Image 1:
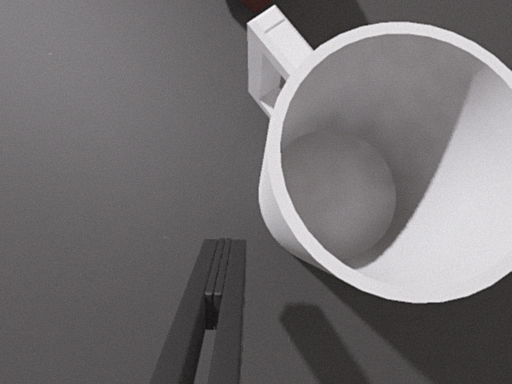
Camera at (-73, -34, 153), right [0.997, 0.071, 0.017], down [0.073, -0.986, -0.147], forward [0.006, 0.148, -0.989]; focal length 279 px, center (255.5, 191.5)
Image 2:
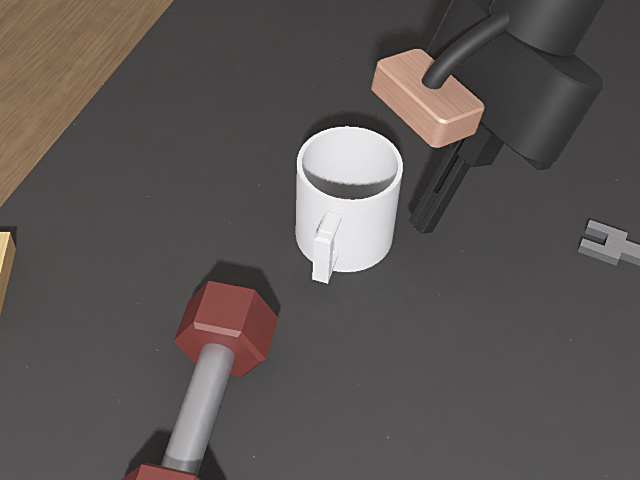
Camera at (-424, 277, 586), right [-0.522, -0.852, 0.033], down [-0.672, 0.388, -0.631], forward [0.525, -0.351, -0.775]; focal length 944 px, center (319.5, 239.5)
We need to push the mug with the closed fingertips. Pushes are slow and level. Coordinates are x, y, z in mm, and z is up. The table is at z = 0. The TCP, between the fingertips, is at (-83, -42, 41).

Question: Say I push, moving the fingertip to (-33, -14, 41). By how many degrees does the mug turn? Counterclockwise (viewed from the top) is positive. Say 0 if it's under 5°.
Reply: 19

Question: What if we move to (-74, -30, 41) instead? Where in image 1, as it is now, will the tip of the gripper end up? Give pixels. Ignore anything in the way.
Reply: (249, 223)
